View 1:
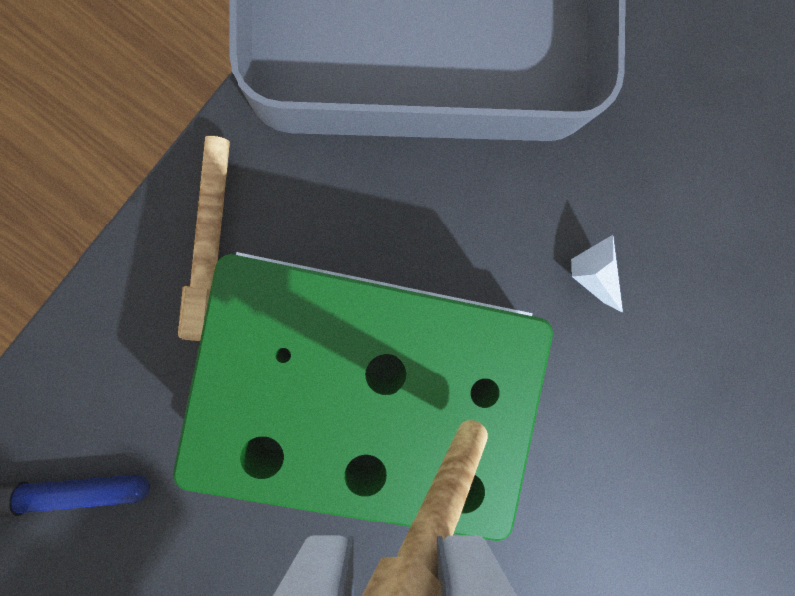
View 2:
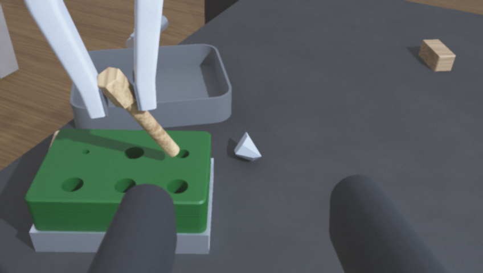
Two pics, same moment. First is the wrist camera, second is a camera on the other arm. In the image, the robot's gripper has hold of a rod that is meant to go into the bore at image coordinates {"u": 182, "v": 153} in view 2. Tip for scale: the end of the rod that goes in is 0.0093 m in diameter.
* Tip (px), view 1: (472, 433)
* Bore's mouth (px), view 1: (485, 393)
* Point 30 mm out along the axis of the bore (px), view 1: (513, 417)
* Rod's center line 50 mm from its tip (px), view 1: (425, 547)
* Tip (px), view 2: (173, 151)
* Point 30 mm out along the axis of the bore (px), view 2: (180, 119)
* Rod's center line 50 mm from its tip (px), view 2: (136, 109)
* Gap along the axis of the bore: 11.4 mm
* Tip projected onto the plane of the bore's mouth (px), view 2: (174, 163)
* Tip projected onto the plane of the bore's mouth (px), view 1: (464, 423)

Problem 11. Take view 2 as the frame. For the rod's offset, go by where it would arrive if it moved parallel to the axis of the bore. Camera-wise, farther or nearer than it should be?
Nearer

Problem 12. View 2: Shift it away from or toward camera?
Away

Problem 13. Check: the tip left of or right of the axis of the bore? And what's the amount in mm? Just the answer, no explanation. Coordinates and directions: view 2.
Left, 6.2 mm

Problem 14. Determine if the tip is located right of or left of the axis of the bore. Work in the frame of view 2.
Left

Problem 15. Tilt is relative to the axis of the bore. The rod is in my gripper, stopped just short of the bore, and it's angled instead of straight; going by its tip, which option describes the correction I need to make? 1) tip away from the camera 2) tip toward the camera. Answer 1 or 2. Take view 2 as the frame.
2

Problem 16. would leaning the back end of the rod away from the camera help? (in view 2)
yes

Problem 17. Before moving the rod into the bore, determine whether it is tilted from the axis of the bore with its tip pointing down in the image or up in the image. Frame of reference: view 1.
Up

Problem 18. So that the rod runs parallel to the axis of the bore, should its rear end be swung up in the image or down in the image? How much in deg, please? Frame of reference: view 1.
Up, 13 degrees
